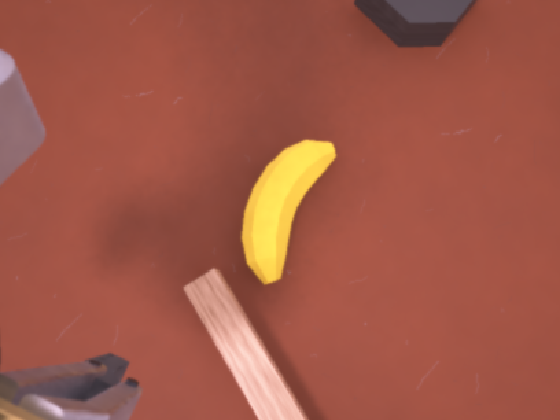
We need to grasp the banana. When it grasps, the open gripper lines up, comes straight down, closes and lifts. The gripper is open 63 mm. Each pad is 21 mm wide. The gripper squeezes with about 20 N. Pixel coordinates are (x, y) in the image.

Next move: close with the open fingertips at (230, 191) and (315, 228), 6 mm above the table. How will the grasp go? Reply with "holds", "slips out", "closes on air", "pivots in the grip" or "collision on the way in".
holds
